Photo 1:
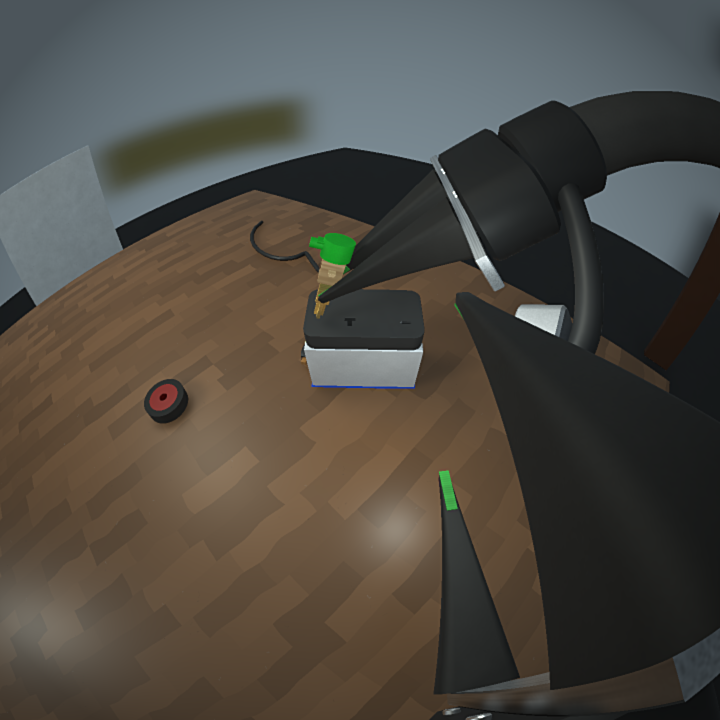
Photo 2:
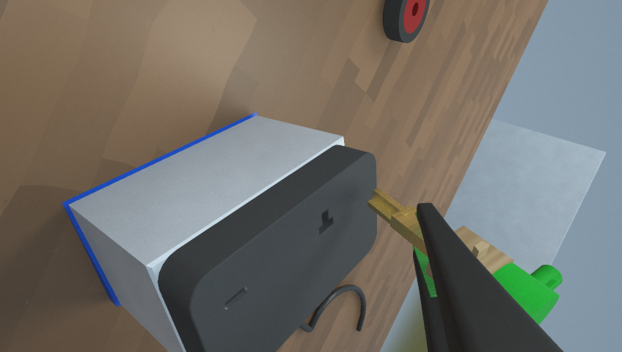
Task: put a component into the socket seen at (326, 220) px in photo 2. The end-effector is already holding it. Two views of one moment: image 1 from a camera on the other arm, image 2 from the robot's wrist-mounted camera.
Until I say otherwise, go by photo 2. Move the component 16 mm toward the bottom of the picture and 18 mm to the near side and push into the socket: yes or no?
No. Tilt the component's tail end 17° toward the top of the picture and 8° to the far side, pivoting on its leading end. Then make that move, and push it straight in.
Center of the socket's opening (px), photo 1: (349, 321)
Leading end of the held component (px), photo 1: (318, 315)
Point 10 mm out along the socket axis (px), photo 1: (349, 312)
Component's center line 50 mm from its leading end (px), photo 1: (333, 261)
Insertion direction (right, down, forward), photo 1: [0.01, 0.56, 0.83]
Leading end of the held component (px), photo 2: (374, 195)
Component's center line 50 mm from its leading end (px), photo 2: (482, 278)
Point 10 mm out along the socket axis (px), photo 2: (348, 230)
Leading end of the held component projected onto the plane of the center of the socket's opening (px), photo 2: (362, 191)
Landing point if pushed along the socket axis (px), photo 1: (318, 320)
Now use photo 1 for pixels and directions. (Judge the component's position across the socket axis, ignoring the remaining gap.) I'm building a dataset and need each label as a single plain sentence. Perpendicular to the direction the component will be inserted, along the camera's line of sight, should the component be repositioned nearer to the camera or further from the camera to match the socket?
It should be repositioned nearer to the camera.
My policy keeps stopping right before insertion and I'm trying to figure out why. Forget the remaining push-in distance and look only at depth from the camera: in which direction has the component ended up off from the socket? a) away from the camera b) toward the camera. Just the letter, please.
a
